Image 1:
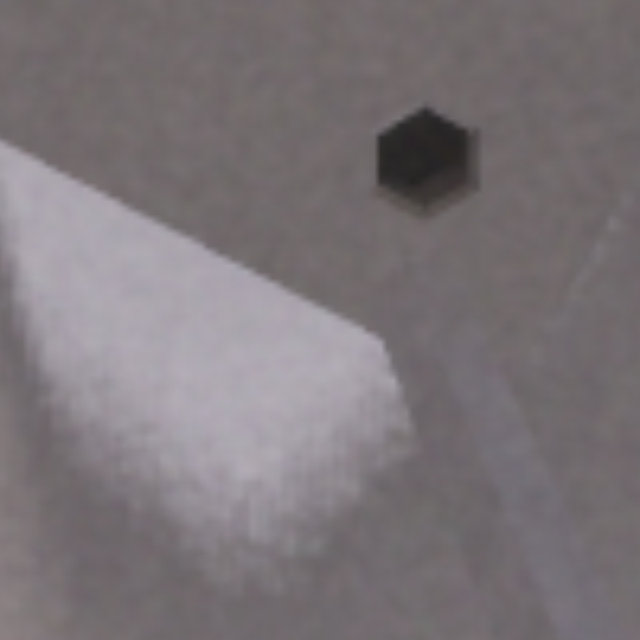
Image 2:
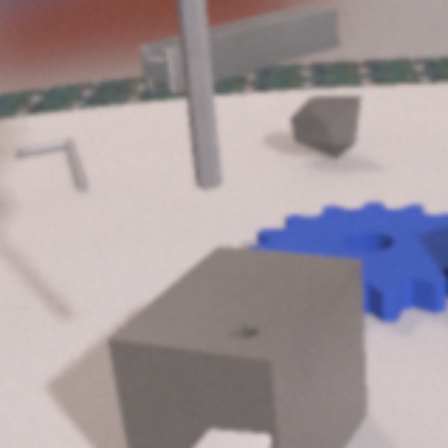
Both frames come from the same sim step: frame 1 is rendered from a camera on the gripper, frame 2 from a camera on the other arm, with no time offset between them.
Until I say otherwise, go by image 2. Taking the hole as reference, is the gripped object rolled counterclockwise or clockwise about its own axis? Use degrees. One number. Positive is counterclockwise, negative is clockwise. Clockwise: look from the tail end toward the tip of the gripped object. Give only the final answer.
23.1
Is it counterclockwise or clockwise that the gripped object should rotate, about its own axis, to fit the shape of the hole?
Clockwise
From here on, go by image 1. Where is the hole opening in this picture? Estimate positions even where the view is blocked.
x=425, y=159
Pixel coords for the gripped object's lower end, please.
x=420, y=306
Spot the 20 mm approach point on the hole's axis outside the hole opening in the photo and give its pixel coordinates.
x=482, y=278
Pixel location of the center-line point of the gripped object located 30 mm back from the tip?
x=526, y=557
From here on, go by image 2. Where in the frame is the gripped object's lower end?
x=209, y=186
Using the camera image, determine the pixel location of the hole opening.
x=243, y=331
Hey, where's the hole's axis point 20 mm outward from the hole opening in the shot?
x=230, y=206
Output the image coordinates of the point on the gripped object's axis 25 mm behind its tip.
x=191, y=11
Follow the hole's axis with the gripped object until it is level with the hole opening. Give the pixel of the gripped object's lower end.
x=225, y=333
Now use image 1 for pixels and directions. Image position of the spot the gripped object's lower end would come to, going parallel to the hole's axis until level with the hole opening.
x=359, y=163
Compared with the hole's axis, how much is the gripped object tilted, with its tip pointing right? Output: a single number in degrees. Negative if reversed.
0.0
